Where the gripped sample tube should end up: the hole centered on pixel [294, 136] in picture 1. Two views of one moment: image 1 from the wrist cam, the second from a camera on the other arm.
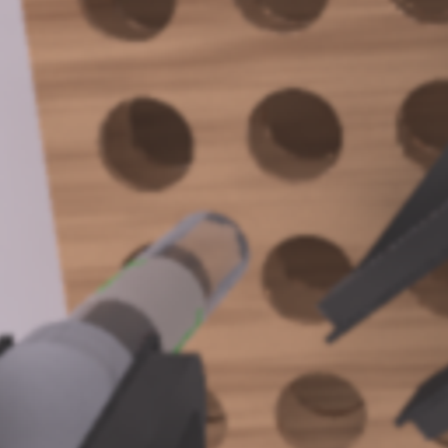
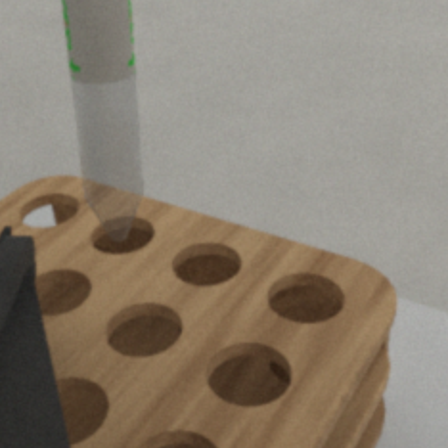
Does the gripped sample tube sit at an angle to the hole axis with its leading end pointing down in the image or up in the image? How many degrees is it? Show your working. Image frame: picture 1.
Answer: Leading end at (227, 233)
50 mm back along its center line: (125, 335)
If it were straight, that would be at (152, 339)
The difference has a component of 3.9 px up in the image
At about 8.02 px/mm, that's 3.9 / 8.02 = 0.5 mm
Its tail end leans asin(0.5 / 50) = 1° that way, so its leading end points down in the image
=> Down, 1°
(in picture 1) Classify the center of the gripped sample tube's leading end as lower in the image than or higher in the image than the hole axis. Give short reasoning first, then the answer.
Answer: Leading end at (227, 233), hole at (294, 136)
Gap along the axis ≈ 11.9 mm
Pushed straight in, it lands at (239, 215)
Its miss has a component of 79.1 px down in the image
Scale that way ≈ 6.07 px/mm
Offset = 79.1 / 6.07 = 13.0 mm
=> Lower
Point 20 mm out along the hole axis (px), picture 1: (276, 161)
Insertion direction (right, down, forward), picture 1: [0.01, -0.28, 0.96]
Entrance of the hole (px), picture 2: (143, 328)
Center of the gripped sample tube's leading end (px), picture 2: (118, 237)
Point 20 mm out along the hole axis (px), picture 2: (132, 249)
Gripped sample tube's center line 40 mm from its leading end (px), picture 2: (101, 55)
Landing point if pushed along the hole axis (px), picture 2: (125, 281)
